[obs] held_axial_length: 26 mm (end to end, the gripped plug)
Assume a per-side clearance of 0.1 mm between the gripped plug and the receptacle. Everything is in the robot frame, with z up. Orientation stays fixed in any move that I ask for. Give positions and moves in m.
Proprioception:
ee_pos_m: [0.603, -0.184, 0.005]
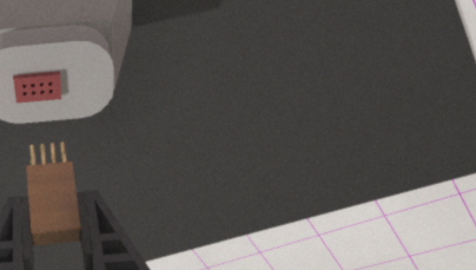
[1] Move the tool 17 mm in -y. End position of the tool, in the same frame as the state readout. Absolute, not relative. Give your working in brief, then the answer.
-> Now at [0.603, -0.184, 0.005]
Move by [0.000, -0.017, 0.000]
x: 0.603 + 0.000 = 0.603
y: -0.184 - 0.017 = -0.201
z: 0.005 + 0.000 = 0.005
Answer: [0.603, -0.201, 0.005]
